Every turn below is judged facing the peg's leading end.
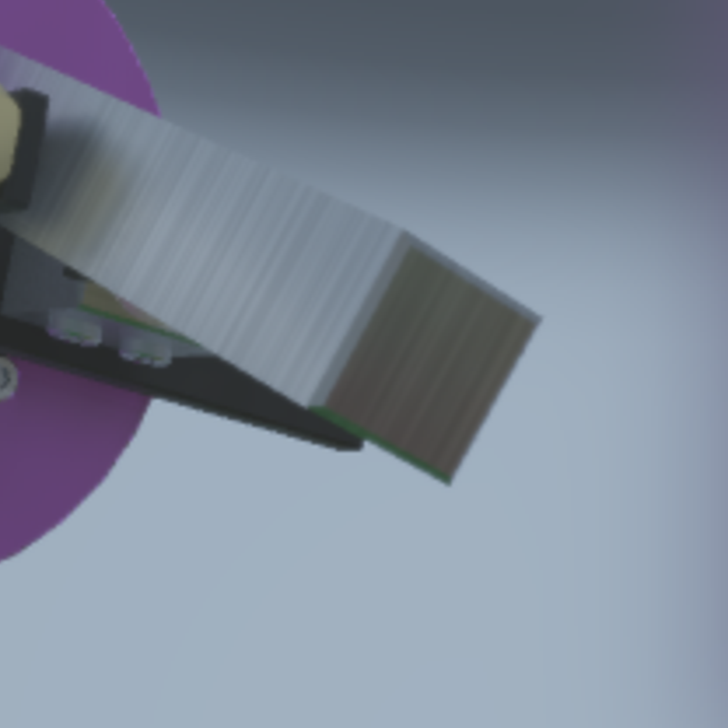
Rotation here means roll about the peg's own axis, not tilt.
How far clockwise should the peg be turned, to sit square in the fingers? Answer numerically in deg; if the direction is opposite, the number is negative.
-10.6
